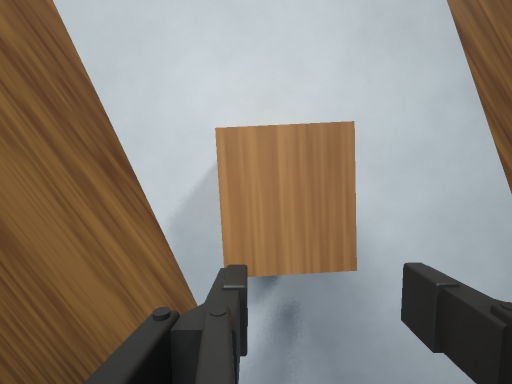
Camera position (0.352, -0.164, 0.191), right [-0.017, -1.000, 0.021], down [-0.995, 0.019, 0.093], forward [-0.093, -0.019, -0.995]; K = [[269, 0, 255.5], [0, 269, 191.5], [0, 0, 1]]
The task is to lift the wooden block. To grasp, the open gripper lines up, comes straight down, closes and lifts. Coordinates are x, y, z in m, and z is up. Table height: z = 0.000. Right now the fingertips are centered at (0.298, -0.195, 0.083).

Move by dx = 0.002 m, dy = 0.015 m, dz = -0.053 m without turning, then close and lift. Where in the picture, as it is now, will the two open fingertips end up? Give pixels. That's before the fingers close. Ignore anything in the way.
(223, 251) and (328, 250)

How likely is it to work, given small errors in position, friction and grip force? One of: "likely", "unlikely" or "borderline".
likely
